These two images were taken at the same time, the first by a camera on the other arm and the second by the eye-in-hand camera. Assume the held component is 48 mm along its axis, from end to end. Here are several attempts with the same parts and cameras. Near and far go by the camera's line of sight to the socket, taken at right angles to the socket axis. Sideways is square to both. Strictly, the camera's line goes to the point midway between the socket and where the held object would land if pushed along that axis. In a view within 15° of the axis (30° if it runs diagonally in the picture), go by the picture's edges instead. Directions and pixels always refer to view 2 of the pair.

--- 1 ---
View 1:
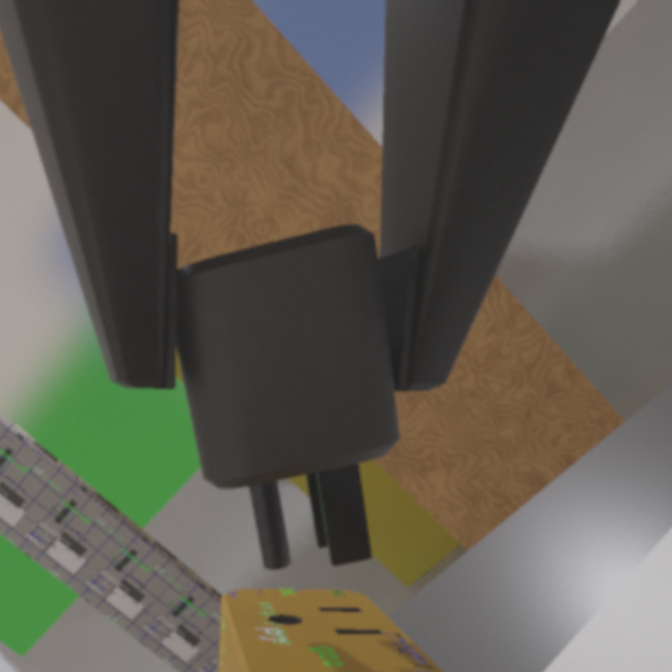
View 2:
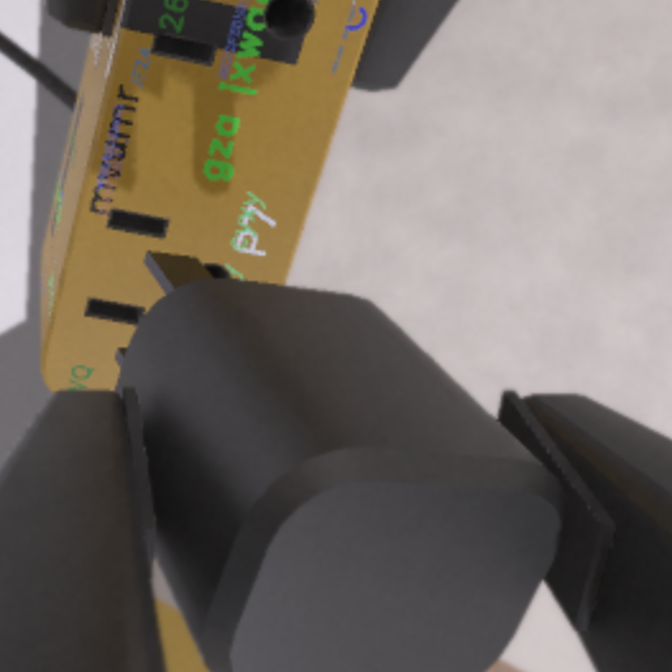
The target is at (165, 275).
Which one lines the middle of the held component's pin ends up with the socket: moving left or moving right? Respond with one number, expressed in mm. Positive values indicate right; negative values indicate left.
-2.3
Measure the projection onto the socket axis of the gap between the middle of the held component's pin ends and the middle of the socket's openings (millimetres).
10.9 mm

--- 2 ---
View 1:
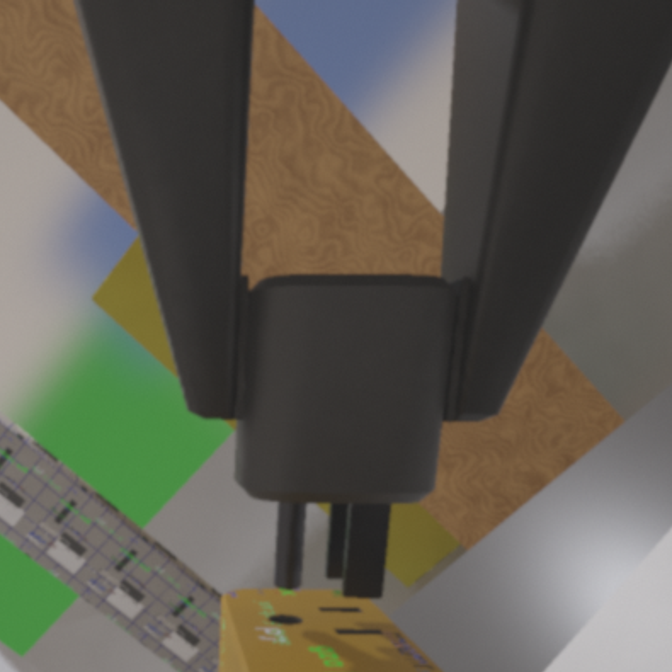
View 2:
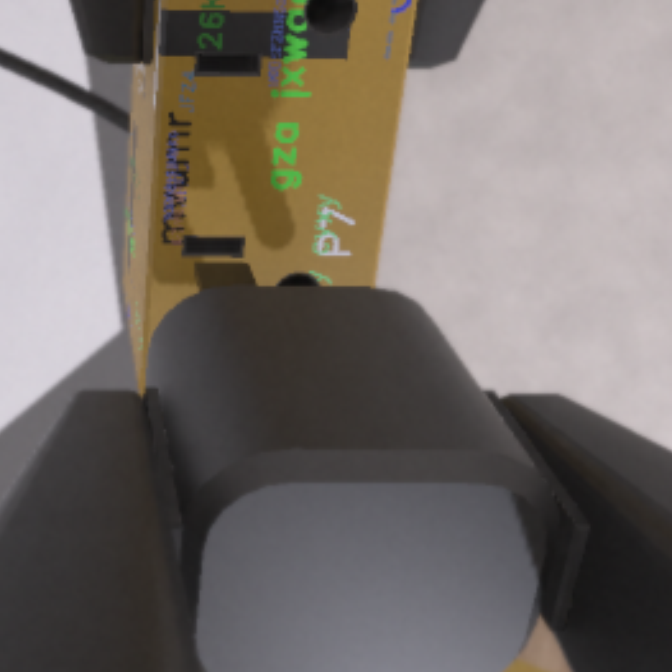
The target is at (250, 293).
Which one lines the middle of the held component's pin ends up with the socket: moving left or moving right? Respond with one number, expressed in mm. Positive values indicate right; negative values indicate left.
0.0
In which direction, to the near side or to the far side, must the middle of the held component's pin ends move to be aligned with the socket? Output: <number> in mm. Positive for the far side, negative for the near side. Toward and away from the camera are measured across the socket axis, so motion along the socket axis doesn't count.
0.0
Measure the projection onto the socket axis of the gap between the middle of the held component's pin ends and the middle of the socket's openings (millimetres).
5.8 mm

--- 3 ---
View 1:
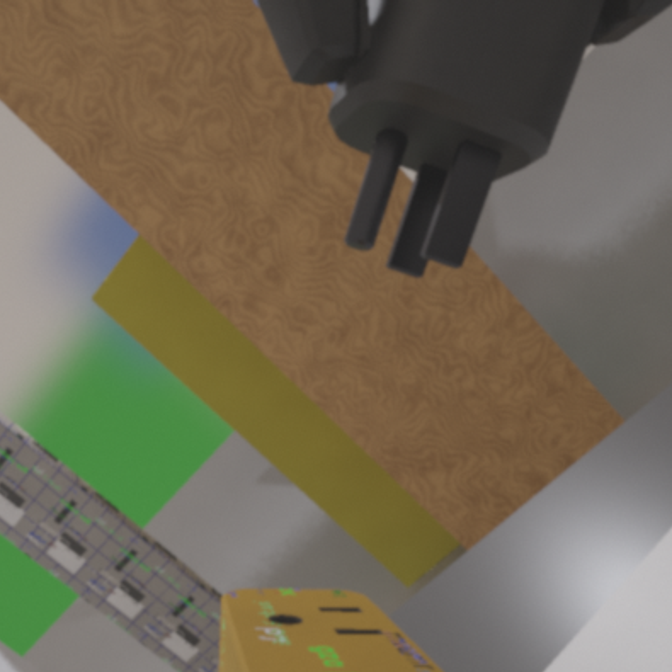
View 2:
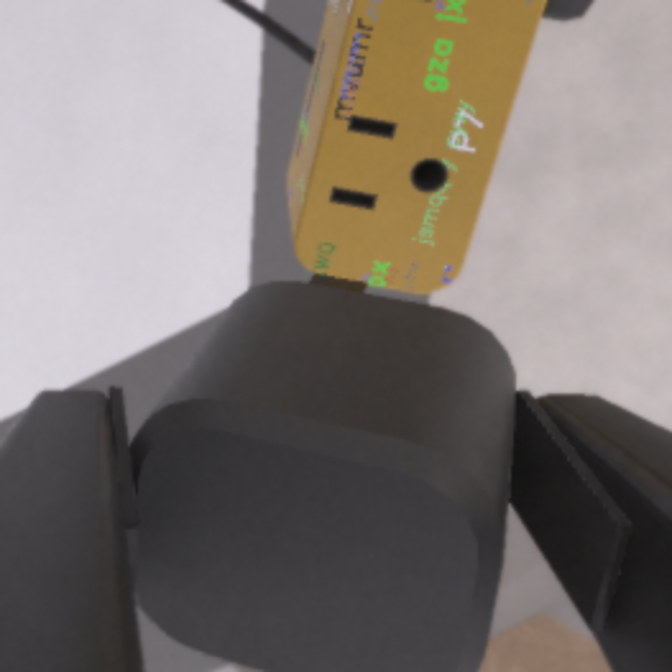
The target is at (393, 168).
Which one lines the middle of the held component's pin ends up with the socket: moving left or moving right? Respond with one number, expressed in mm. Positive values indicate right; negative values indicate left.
9.0
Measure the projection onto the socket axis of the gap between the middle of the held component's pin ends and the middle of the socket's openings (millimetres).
58.1 mm

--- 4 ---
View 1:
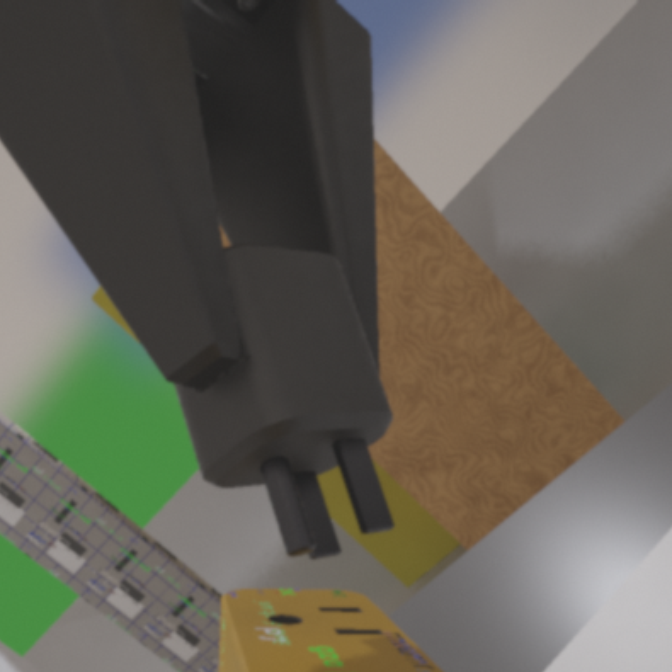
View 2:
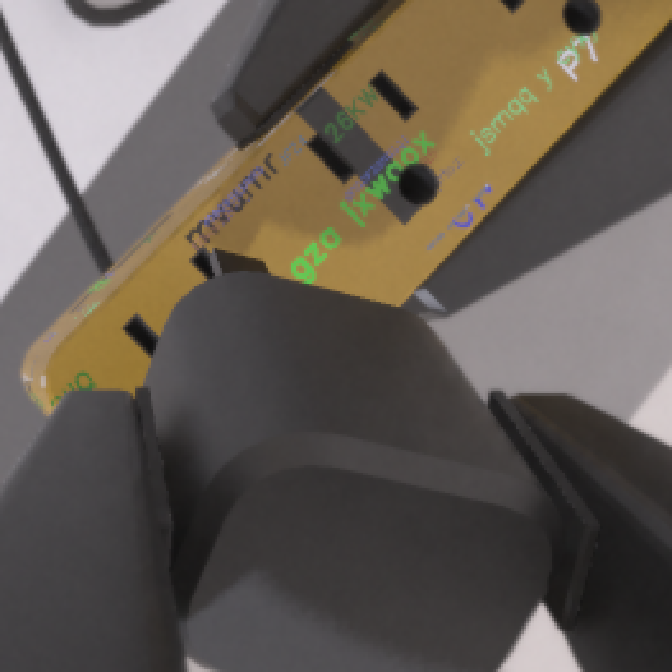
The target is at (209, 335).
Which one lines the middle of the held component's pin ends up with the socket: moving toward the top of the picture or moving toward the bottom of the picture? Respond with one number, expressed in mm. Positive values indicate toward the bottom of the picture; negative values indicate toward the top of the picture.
2.3
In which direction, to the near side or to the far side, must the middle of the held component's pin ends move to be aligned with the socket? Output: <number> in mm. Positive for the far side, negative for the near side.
-2.6
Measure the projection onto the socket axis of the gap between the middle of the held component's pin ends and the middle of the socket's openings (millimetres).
13.3 mm

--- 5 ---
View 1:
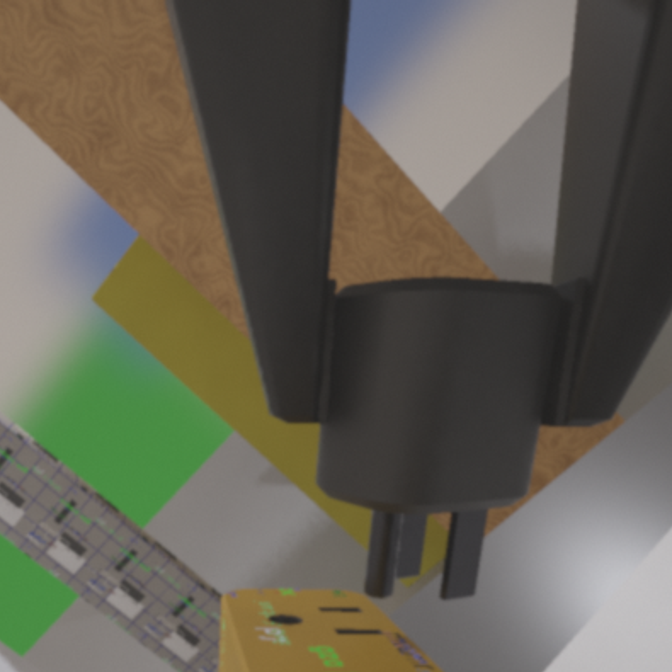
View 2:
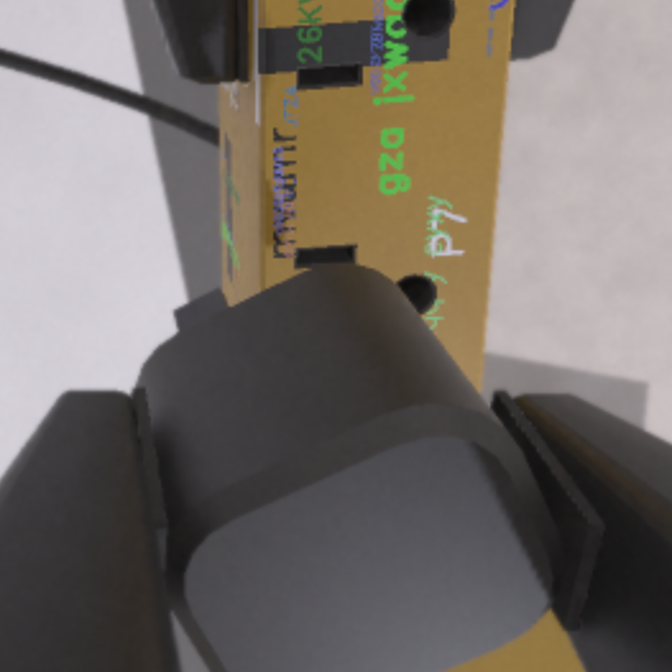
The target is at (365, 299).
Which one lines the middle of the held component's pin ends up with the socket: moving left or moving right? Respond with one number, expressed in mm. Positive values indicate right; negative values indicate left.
12.9
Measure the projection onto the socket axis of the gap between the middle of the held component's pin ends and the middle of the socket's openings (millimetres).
5.4 mm
